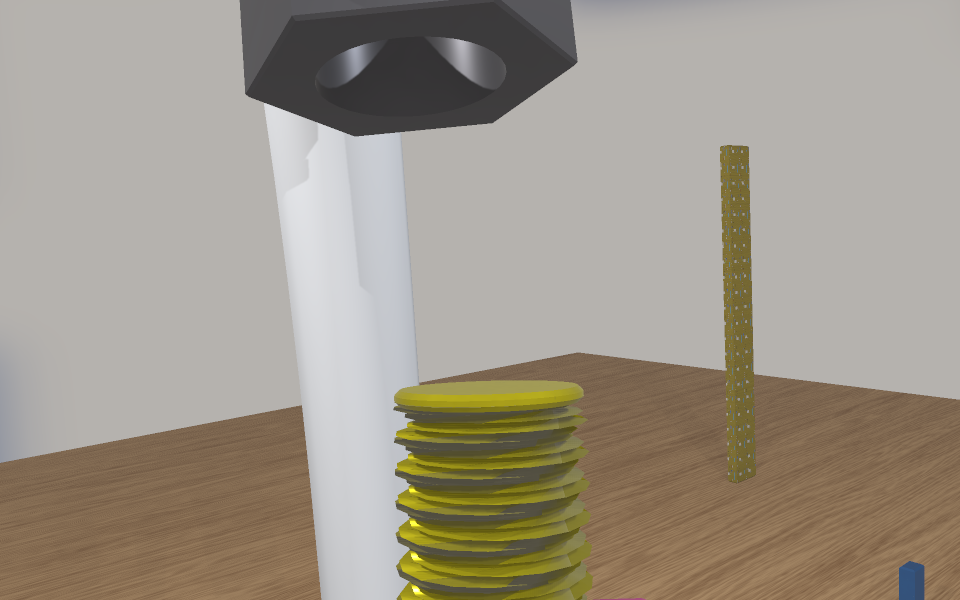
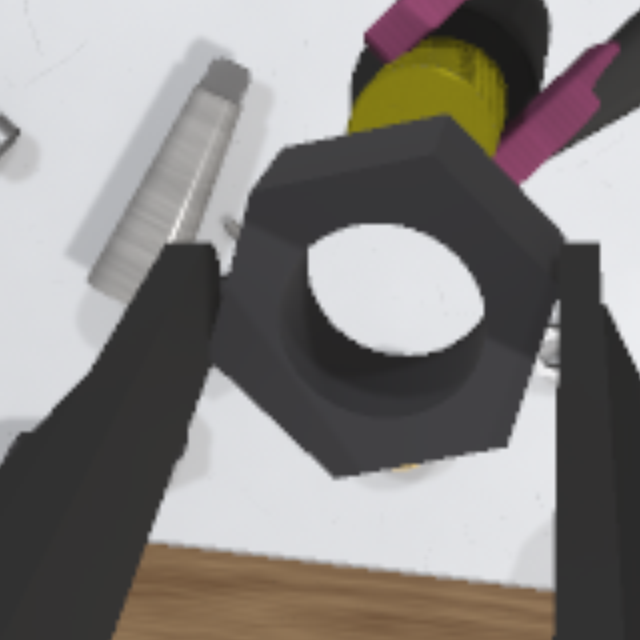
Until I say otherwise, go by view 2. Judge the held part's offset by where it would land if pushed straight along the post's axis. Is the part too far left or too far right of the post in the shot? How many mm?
Right, 0.7 mm
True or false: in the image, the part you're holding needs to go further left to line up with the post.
True
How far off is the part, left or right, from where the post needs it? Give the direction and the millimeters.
0.7 mm right
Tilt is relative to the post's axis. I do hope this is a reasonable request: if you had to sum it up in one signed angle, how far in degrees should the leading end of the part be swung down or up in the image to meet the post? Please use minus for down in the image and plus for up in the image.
-6°
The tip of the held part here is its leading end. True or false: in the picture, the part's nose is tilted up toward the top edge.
True
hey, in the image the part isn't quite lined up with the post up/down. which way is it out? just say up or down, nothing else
down
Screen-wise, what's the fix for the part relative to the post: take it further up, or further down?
Take it further up on the screen.
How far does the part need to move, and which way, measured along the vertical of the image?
7.4 mm toward the top
